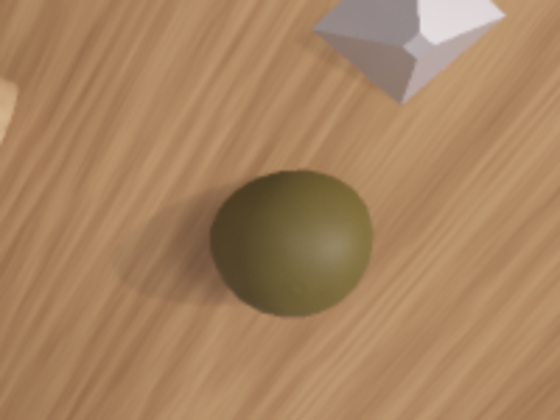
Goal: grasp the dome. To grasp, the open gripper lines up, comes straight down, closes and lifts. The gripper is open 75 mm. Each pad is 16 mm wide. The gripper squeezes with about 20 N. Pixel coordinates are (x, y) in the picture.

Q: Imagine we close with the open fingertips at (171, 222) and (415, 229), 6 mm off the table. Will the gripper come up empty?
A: No
